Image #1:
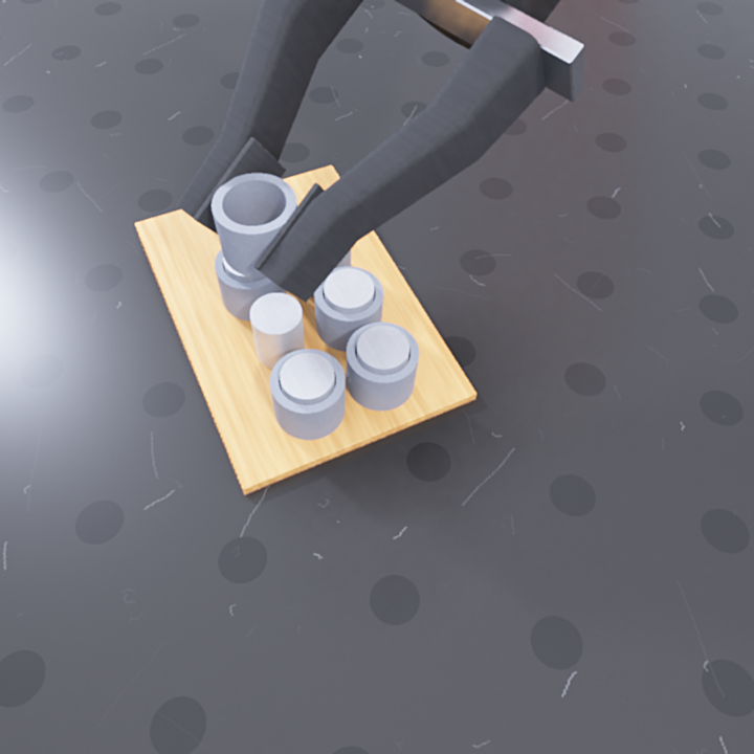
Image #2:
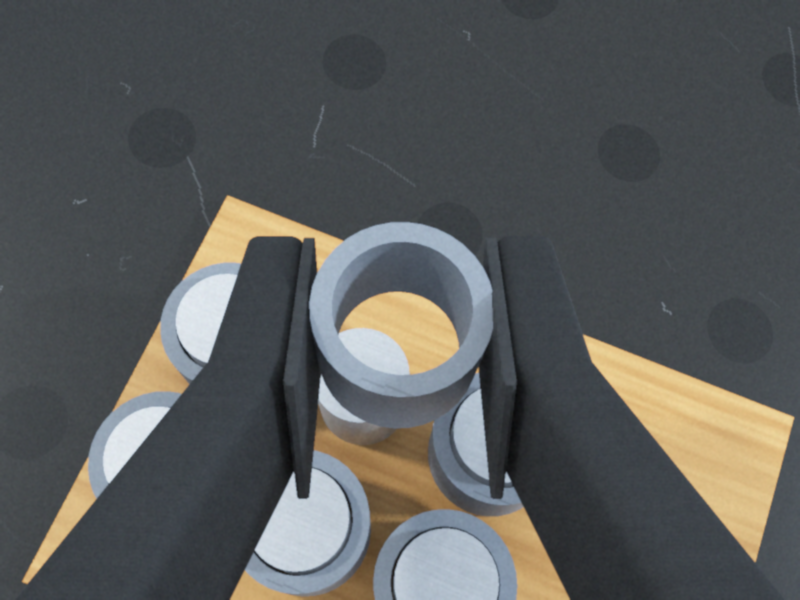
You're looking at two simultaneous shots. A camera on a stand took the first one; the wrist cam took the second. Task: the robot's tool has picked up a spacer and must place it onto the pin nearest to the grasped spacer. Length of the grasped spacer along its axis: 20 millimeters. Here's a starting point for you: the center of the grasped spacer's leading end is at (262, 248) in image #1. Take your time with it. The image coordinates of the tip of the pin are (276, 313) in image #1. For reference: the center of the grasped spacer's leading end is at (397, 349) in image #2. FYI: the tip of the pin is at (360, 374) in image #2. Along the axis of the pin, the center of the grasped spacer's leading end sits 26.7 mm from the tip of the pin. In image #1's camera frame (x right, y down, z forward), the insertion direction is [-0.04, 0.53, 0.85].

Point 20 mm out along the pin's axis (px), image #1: (271, 276)
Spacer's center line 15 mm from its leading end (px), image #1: (256, 215)
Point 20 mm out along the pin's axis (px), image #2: (358, 343)
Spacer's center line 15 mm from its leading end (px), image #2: (401, 318)
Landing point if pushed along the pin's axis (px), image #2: (395, 389)
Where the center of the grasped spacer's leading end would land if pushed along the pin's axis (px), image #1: (269, 298)
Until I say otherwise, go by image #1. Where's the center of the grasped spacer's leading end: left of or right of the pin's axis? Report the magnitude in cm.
0.2 cm left
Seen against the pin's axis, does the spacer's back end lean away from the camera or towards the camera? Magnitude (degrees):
0 degrees
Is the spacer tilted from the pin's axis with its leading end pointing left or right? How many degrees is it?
1 degree right
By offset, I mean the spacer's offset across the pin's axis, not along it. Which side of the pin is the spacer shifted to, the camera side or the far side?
The far side, 7 mm.
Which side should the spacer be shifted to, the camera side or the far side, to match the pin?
The camera side, 7 mm.
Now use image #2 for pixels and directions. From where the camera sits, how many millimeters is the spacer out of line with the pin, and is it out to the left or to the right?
6 mm, to the right
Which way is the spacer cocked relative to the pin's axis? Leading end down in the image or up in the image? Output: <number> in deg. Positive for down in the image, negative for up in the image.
1
